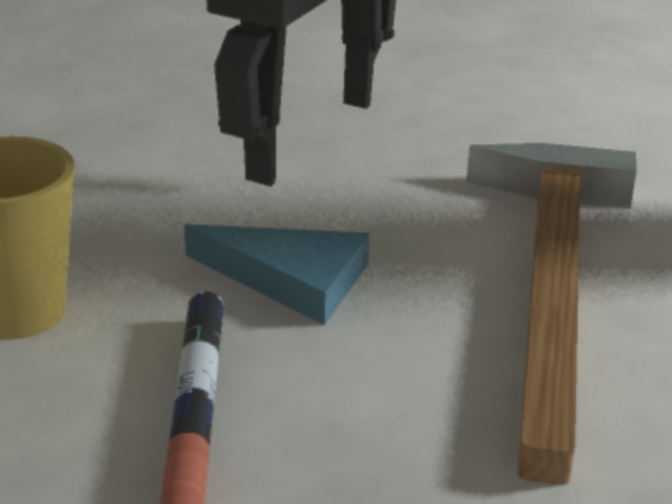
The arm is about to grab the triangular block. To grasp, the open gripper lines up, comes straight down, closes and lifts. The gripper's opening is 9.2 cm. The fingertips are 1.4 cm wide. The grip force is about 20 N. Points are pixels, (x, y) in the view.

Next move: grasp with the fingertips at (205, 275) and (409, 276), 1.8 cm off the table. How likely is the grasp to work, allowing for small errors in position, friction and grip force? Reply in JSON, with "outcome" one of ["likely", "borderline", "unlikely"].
{"outcome": "borderline"}
